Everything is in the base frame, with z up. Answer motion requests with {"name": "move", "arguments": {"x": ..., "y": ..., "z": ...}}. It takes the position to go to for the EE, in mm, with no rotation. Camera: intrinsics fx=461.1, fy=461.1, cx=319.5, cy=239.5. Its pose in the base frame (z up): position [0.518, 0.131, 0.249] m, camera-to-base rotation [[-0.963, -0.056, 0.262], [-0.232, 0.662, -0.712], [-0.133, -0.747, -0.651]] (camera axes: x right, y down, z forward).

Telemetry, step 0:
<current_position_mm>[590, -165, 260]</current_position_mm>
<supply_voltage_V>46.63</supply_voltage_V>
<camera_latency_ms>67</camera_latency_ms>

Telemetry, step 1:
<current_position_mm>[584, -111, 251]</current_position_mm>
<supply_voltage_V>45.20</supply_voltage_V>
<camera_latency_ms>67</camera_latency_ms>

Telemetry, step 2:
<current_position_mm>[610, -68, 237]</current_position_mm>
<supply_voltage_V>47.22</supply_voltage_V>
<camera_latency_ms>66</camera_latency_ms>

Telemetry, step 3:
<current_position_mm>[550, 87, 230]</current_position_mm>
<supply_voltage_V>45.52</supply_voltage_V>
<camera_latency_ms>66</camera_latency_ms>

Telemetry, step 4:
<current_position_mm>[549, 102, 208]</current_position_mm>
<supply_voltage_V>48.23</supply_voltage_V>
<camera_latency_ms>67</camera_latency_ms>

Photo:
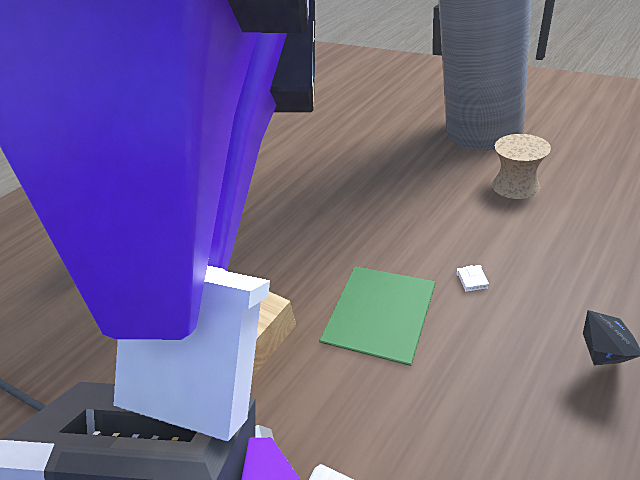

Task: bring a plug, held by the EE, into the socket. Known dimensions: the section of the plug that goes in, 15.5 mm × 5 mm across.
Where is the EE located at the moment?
[549, 102, 208]
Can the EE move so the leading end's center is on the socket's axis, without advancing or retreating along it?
{"name": "move", "arguments": {"x": 554, "y": 104, "z": 209}}
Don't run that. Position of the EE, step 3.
[550, 87, 230]
